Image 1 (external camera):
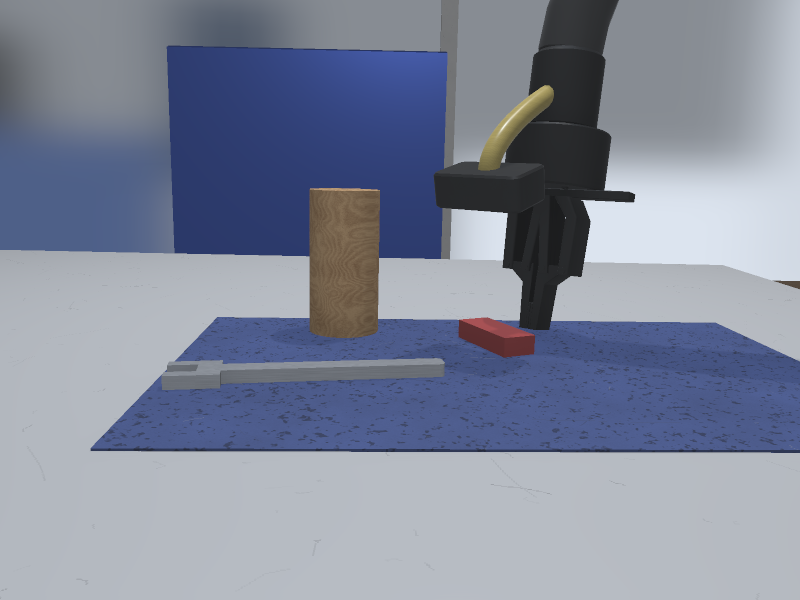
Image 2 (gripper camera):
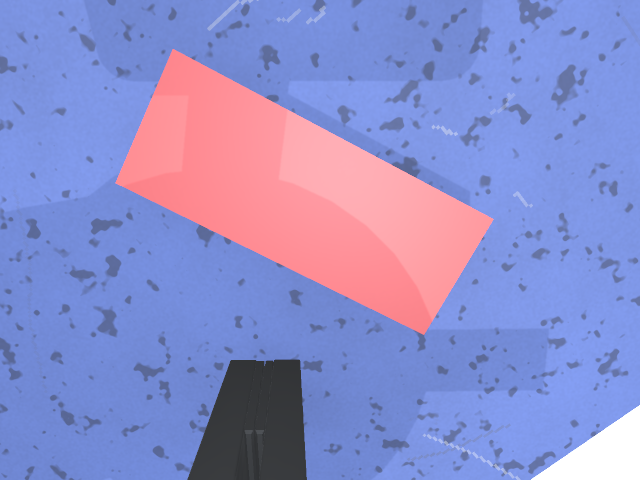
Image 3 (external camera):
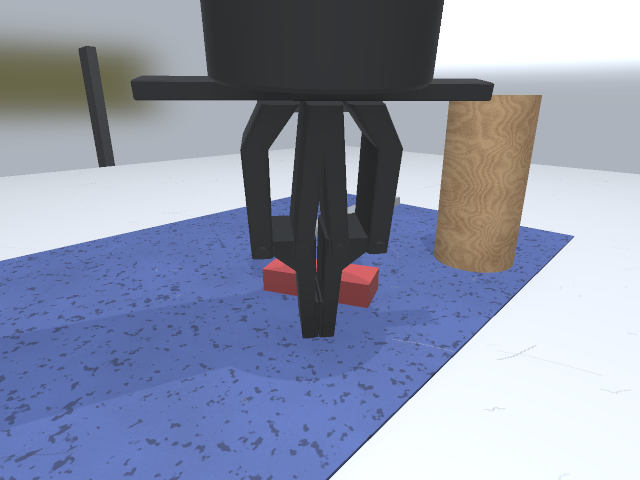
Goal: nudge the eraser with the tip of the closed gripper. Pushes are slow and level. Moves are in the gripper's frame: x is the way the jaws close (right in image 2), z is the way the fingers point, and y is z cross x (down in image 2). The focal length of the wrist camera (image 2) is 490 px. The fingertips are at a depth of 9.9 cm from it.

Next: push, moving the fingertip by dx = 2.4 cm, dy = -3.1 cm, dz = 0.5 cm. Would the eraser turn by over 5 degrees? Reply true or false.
true
